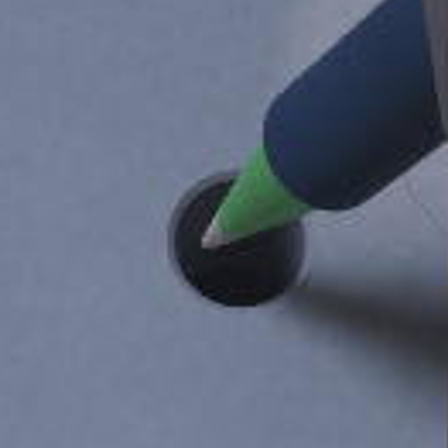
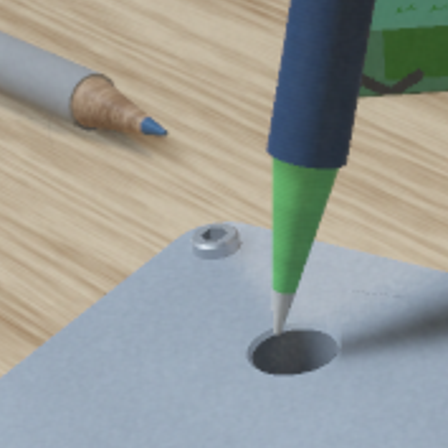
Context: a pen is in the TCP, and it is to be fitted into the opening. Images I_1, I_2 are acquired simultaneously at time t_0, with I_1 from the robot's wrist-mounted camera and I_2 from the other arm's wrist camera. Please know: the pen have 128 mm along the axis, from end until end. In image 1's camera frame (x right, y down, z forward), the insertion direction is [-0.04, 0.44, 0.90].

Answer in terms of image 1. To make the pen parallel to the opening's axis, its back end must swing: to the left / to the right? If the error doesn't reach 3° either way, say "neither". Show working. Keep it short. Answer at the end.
Leading end at (207, 242)
30 mm back along its center line: (409, 76)
If it were straight, that would be at (218, 74)
The difference has a component of 191.5 px to the right
At about 18.23 px/mm, that's 191.5 / 18.23 = 10.5 mm
Its back end leans asin(10.5 / 30) = 20° that way, so its leading end points to the left
Answer: left

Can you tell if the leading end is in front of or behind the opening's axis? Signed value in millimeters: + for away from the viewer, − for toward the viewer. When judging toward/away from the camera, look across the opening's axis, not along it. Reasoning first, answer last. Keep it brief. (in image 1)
Image 1: leading end at (207, 242), opening at (240, 240)
Image 2: leading end at (277, 333), opening at (294, 348)
Let g be the gap along the axis, d the offset away from image 1's camera, and s the offset to the right in image 1
s ≈ -2.2 mm
In image 1 it looks -0.4 mm out along the axis: 0.3 g + 0.95 d + 0.02 s = -0.4
In image 2 it looks 1.8 mm out along the axis: 0.85 g + 0.49 d + 0.2 s = 1.8
Solving: g = 3.5 mm, d = -1.5 mm
Answer: -1.5

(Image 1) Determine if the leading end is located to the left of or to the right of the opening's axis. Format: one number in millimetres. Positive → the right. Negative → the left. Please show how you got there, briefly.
Leading end at (207, 242), opening at (240, 240)
Gap along the axis ≈ 3.5 mm
Pushed straight in, it lands at (206, 258)
Its miss has a component of 32.9 px to the left
Scale that way ≈ 14.82 px/mm
Offset = 32.9 / 14.82 = 2.2 mm
Answer: -2.2

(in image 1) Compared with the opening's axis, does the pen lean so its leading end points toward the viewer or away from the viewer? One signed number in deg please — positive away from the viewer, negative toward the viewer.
-4
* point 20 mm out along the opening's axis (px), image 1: (252, 138)
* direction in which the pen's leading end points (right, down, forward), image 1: [-0.39, 0.43, 0.81]
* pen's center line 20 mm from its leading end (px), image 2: (308, 144)
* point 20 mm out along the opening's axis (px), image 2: (267, 178)
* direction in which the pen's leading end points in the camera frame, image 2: [-0.15, 0.91, 0.38]
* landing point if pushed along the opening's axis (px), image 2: (281, 362)

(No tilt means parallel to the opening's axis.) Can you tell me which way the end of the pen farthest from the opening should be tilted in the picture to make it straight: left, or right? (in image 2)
Left

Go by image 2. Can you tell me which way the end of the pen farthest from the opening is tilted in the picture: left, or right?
Right
